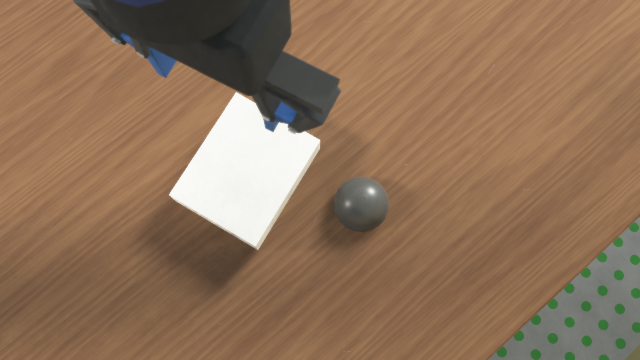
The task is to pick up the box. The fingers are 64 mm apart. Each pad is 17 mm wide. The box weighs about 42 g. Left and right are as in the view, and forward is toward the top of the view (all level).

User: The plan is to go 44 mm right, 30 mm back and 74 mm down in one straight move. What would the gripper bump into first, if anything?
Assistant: Nothing
